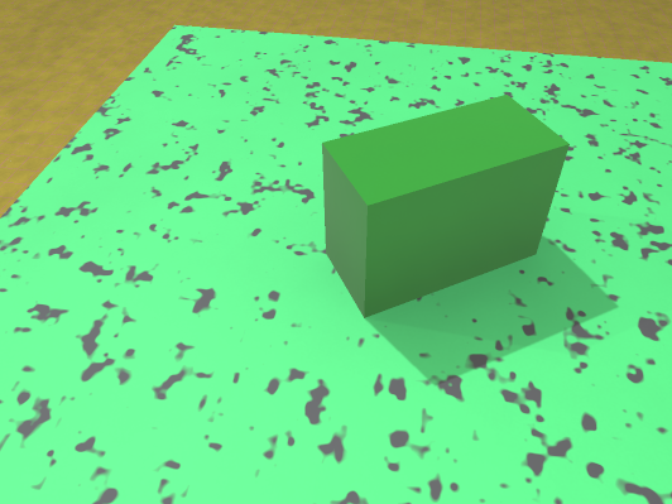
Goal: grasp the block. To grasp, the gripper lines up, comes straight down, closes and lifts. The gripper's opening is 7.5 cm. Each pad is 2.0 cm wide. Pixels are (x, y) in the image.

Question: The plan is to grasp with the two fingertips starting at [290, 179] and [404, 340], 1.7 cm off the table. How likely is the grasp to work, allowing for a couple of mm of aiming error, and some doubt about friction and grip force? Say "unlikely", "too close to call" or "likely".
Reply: likely
